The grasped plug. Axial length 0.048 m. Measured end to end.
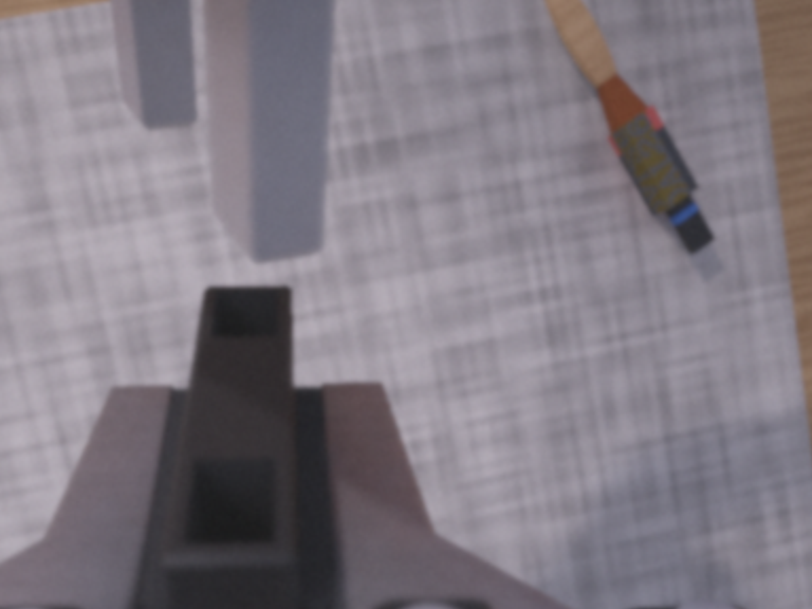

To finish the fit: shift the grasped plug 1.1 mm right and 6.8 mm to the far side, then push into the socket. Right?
No. That move goes the wrong way. Swing the grasped plug's back end 2.0° left, pivoting on its tip. Turn it 22.0° clockwise, as seen from its back end. Shift the grasped plug 1.1 mm right and 6.8 mm to the near side. Then slide it straight in.

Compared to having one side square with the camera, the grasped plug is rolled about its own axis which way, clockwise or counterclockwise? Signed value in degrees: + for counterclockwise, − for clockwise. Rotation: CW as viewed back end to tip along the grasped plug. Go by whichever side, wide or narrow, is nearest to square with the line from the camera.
16.6
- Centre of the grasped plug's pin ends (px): x=205, y=169
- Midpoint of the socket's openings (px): x=239, y=391
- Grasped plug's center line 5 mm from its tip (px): x=200, y=84
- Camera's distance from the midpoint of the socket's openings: 5.5 cm
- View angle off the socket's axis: 55.5°
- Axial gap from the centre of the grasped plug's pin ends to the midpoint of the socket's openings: 12.6 mm
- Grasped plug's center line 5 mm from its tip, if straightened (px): x=197, y=84
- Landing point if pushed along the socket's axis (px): x=220, y=341
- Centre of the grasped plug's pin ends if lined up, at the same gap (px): x=226, y=211
